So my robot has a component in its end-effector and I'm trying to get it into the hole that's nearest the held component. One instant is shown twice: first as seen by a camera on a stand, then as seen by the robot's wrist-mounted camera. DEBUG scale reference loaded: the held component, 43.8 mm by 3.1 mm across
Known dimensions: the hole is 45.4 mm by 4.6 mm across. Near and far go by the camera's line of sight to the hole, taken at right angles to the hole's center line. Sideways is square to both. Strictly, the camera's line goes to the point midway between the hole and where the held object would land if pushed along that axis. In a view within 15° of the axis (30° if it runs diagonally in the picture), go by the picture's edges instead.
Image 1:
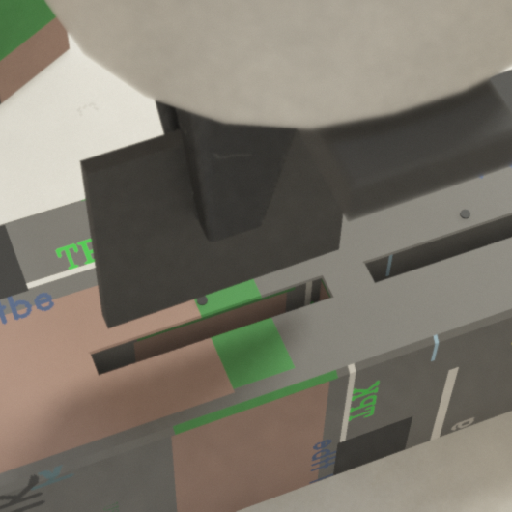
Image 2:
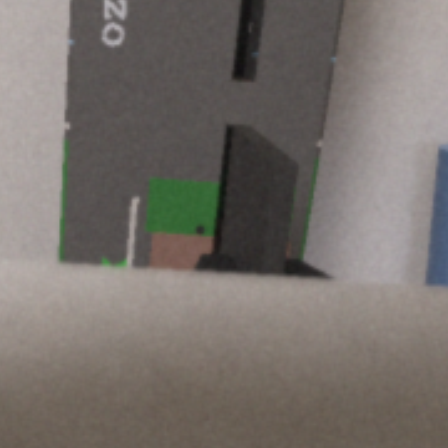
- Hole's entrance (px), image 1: (212, 324)
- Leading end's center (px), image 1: (222, 282)
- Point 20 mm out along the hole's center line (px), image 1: (211, 264)
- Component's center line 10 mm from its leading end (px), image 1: (222, 250)
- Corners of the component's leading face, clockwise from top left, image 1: (102, 315), (331, 237), (339, 250), (108, 329)
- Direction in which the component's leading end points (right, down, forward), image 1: [-0.02, 0.56, 0.83]
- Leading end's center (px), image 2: (229, 235)
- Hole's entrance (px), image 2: (225, 231)
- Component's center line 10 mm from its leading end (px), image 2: (235, 249)
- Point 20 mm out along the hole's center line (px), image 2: (237, 258)
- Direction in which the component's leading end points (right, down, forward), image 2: [0.06, -0.31, 0.95]
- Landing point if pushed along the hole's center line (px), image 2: (222, 221)
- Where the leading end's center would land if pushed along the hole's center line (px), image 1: (222, 317)

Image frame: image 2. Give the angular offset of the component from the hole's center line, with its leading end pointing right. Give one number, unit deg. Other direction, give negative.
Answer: 0

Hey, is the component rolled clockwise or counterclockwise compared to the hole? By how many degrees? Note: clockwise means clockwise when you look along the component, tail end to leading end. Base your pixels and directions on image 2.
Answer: Counterclockwise, 1 degree

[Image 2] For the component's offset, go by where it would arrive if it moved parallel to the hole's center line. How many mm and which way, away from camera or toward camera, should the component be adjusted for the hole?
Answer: 2.4 mm away from the camera.

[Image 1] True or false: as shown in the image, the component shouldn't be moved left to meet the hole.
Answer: False

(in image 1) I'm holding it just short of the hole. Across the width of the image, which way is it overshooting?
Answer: To the right.
